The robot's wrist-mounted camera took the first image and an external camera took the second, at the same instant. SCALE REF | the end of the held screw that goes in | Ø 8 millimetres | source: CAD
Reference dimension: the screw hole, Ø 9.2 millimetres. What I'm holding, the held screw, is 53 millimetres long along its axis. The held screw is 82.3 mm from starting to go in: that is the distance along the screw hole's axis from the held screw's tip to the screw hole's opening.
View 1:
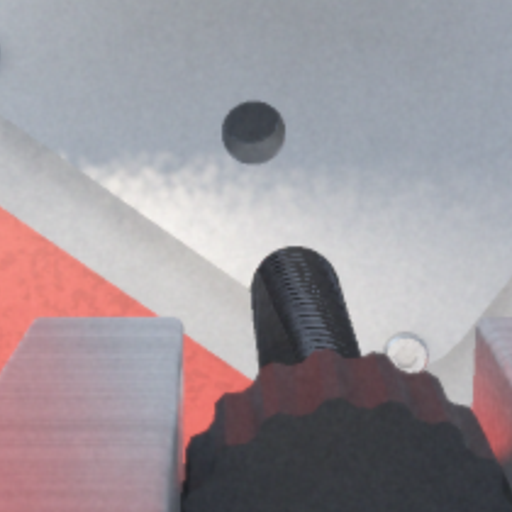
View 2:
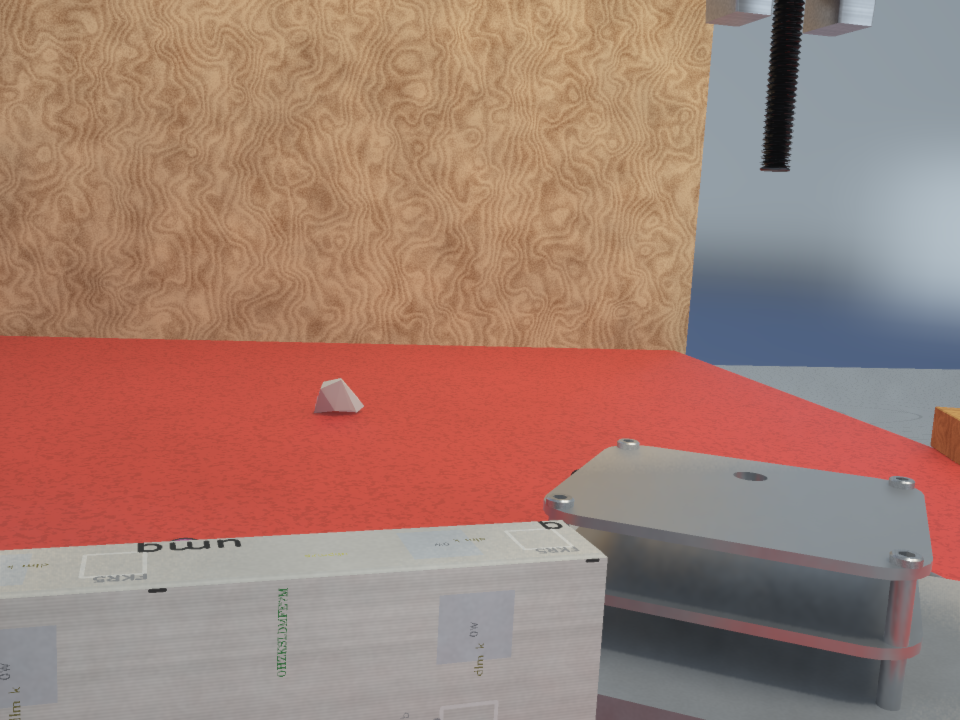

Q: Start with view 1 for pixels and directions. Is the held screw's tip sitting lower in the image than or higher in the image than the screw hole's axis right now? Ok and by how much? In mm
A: Lower, 0.1 mm
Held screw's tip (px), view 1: [294, 287]
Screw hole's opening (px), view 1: [253, 133]
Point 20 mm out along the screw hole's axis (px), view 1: [257, 158]
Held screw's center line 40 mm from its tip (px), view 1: [330, 466]
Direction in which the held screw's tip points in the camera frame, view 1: [0.00, -0.26, 0.96]
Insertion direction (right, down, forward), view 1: [0.00, -0.25, 0.97]
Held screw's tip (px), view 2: [774, 171]
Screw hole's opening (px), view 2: [750, 476]
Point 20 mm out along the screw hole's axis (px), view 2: [757, 404]
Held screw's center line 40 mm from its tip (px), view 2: [788, 11]
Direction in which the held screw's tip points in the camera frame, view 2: [-0.05, 0.99, 0.14]
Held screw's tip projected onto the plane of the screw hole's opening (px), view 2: [745, 476]
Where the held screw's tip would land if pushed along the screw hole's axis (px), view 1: [264, 133]
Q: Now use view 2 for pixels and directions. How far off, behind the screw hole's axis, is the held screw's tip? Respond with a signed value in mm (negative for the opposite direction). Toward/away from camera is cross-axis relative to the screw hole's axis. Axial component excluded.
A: -0.7
